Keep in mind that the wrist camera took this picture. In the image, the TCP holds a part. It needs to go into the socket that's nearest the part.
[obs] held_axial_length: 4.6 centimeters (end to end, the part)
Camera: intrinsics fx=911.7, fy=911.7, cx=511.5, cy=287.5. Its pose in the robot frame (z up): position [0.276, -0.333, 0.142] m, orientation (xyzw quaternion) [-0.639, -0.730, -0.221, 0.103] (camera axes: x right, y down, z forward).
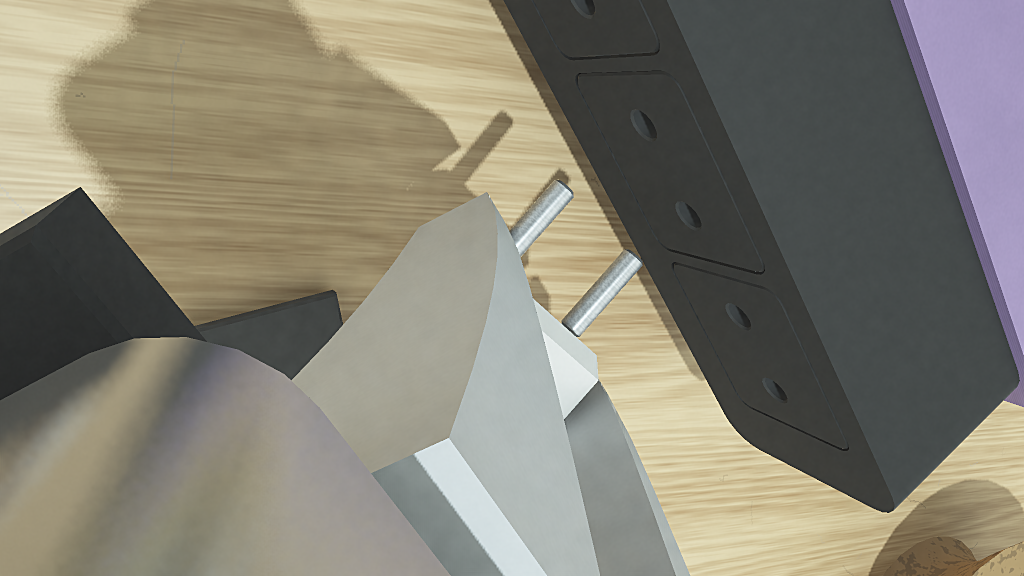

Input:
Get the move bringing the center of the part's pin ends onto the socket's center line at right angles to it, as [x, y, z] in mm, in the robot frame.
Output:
[-0.7, -0.6, 2.3]
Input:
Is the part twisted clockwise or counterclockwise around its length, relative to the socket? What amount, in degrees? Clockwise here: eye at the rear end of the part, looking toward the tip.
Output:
0 degrees
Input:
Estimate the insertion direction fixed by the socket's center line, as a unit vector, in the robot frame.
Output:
[-0.68, 0.74, 0.00]
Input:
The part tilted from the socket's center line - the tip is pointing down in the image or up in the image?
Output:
Up
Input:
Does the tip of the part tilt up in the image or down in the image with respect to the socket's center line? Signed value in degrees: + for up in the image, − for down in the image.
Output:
10
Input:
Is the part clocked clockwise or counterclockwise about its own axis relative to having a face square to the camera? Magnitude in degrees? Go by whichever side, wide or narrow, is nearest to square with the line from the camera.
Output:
27 degrees clockwise
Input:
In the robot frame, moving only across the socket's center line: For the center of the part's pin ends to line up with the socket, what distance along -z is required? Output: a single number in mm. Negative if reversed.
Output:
-2
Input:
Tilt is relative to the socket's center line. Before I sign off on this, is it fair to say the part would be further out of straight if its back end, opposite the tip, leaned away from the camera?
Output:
Yes
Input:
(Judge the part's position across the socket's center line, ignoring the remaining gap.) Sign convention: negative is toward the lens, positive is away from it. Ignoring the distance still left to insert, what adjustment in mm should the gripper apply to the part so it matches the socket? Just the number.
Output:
-2
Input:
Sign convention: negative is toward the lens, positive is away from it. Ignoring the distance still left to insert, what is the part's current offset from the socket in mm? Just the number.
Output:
2
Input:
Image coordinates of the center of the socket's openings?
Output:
(666, 171)
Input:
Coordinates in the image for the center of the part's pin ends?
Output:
(601, 221)
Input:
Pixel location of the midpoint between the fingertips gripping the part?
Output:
(518, 310)
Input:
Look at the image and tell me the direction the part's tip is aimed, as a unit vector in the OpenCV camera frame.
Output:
[0.66, -0.75, 0.01]
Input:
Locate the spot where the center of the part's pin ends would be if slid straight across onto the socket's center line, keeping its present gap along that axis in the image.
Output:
(606, 219)
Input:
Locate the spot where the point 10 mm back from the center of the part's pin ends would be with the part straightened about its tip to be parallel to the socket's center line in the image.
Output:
(558, 255)
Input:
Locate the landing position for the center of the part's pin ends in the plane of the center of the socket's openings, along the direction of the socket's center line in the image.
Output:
(660, 175)
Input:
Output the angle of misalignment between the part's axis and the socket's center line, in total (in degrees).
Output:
17
